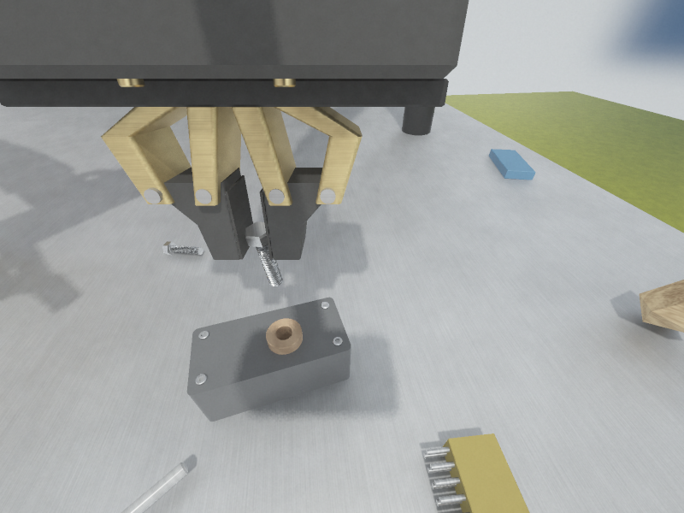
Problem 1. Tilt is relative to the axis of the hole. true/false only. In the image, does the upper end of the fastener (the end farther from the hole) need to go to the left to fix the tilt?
false
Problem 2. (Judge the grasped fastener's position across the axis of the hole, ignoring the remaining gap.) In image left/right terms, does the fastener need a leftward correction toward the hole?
Yes
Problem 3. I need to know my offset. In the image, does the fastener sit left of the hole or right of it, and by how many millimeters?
Right of it, 1.5 mm
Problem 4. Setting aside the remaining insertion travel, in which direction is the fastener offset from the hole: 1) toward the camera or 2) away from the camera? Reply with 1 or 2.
2
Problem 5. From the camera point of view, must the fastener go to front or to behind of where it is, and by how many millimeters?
To front, 8.2 mm
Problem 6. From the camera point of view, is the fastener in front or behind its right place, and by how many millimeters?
Behind, 8.2 mm
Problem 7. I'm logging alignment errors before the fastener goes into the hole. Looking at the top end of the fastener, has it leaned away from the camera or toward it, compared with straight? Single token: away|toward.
toward
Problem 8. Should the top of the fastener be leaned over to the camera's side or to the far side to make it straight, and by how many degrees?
To the far side, 2 degrees.
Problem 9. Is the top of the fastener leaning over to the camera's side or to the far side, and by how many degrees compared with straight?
To the camera's side, 2 degrees.
